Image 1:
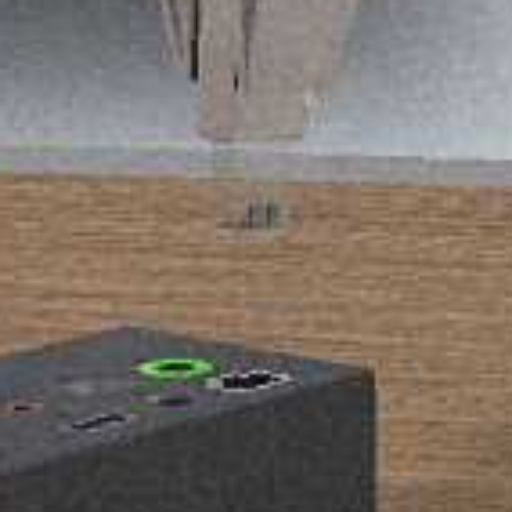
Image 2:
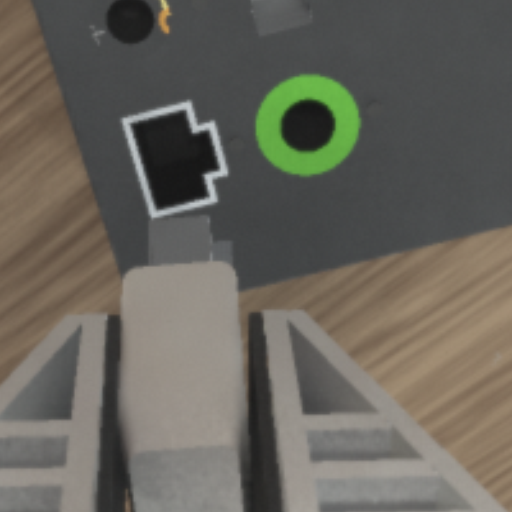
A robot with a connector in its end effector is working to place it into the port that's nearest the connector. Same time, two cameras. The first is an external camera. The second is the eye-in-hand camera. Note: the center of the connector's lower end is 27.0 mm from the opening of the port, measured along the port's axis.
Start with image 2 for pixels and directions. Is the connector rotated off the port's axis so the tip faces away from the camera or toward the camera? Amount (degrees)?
Toward, 3 degrees
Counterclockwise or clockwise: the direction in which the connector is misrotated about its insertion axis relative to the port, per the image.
clockwise
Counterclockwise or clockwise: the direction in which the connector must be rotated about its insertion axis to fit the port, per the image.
counterclockwise
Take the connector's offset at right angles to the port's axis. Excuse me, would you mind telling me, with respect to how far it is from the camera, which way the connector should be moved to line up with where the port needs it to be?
Nearer the camera
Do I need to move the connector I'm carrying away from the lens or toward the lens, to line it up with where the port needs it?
I need to move it toward the lens.
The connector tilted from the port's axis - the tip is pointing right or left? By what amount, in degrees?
Right, 1 degree
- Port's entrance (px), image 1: (250, 382)
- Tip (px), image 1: (249, 225)
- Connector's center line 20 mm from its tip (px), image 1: (253, 107)
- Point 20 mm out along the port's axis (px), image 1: (247, 267)
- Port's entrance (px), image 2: (170, 160)
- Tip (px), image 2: (183, 262)
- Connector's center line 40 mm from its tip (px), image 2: (188, 480)
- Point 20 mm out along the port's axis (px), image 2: (173, 227)
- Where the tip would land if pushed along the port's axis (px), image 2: (178, 169)
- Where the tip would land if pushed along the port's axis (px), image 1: (252, 380)
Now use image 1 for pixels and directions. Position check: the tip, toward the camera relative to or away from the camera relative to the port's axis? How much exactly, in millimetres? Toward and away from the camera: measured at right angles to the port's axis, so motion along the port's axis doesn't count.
Away, 1.4 mm
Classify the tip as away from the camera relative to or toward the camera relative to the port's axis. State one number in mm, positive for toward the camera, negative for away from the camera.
-1.4
